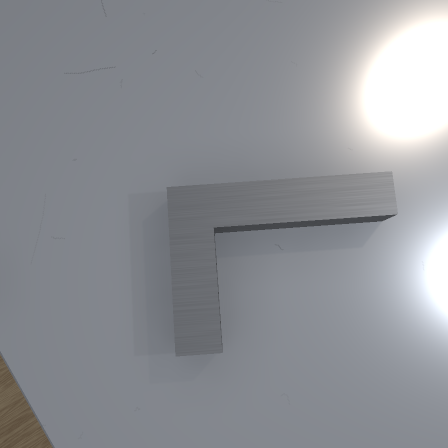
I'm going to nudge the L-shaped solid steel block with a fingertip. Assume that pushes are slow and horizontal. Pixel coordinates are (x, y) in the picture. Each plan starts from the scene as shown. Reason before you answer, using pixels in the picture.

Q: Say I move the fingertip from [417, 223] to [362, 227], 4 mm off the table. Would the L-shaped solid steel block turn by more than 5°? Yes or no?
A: Center of mass: [251, 233]
The line of the push goes through the center of mass.
That leaves almost no lever to turn it.
Answer: No

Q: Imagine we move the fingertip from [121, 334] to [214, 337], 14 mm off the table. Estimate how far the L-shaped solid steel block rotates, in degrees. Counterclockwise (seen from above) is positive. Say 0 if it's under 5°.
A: Center of mass: [251, 233]
Looking along the push, its line passes 61 mm right of the center of mass.
Pushing on the right turns it counterclockwise.
Answer: 18

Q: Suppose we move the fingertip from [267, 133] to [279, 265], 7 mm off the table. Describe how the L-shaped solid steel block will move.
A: Center of mass: [251, 233]
Looking along the push, its line passes 16 mm left of the center of mass.
Pushing on the left turns it clockwise.
Answer: It slides, and turns clockwise by about 30° (seen from above).

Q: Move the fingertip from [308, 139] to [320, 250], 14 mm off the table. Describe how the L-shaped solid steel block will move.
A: Center of mass: [251, 233]
Looking along the push, its line passes 41 mm left of the center of mass.
Pushing on the left turns it clockwise.
Answer: It slides, and turns clockwise by about 35° (seen from above).

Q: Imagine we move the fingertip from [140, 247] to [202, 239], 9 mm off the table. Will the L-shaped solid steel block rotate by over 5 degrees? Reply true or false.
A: Center of mass: [251, 233]
Looking along the push, its line passes 1 mm left of the center of mass.
That leaves almost no lever to turn it.
Answer: false
